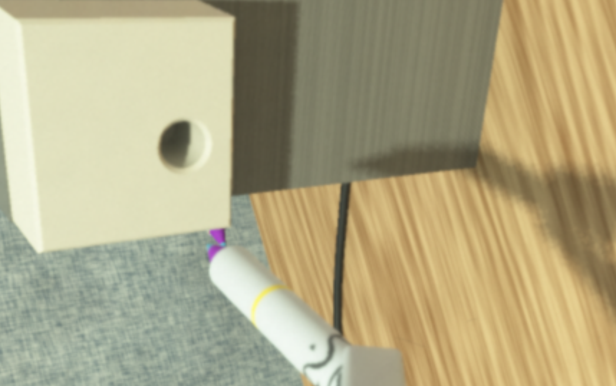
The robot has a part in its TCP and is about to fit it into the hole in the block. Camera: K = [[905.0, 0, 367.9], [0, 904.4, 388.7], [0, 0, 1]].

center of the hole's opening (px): [184, 146]
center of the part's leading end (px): [208, 245]
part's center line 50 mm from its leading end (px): [303, 336]
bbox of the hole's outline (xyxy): [162, 122, 207, 170]
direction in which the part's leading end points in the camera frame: [-0.52, -0.49, 0.70]
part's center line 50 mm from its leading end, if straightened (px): [308, 334]
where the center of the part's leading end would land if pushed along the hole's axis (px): [160, 202]
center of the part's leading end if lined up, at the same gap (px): [236, 184]
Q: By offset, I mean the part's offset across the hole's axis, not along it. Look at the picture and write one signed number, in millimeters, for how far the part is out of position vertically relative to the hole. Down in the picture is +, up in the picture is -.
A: +14.0 mm
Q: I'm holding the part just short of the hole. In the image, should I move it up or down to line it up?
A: up
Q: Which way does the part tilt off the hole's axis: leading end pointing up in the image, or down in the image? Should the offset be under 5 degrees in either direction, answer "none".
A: none
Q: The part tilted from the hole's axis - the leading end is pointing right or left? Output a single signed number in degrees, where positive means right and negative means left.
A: +1
